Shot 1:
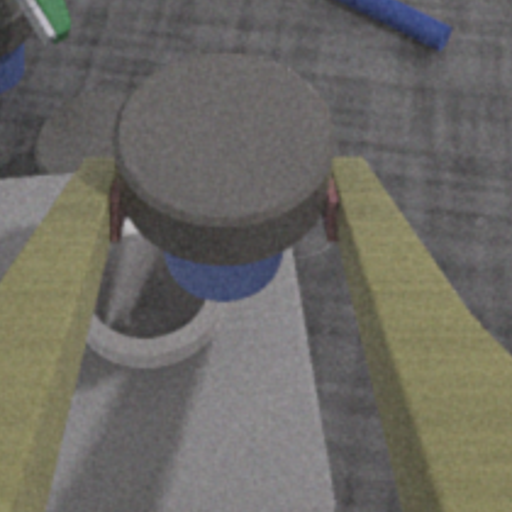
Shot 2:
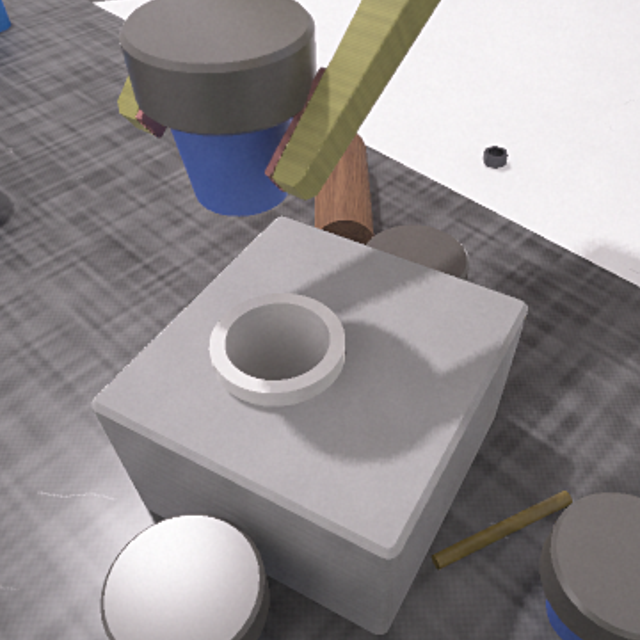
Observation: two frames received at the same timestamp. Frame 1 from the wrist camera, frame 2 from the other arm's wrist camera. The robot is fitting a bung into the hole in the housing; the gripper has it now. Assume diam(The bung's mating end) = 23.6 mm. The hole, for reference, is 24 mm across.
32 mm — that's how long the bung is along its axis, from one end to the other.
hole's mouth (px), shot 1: [147, 282]
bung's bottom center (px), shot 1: [223, 250]
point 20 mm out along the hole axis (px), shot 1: [142, 224]
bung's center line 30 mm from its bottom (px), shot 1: [223, 139]
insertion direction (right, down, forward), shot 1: [0.00, 0.68, 0.73]
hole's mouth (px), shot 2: [277, 339]
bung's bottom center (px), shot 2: [242, 187]
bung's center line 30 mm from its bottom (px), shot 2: [219, 35]
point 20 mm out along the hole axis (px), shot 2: [268, 272]
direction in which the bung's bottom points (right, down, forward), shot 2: [-0.01, 0.62, 0.79]
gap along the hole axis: 0.028 m
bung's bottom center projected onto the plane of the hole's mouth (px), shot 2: [258, 287]
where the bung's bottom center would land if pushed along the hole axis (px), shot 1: [223, 333]
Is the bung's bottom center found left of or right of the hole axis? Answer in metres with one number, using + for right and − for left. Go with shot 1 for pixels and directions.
+0.014
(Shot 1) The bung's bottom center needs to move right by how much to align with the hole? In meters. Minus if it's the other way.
-0.014
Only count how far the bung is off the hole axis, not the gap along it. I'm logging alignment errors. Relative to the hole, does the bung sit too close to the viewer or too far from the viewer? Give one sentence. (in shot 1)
It sits too close to the viewer.
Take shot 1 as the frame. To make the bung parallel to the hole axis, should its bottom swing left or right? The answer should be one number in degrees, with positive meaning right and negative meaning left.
0
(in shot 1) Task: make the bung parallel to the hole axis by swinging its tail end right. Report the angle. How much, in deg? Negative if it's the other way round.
0
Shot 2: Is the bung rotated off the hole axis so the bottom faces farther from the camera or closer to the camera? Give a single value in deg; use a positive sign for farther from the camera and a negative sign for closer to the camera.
0
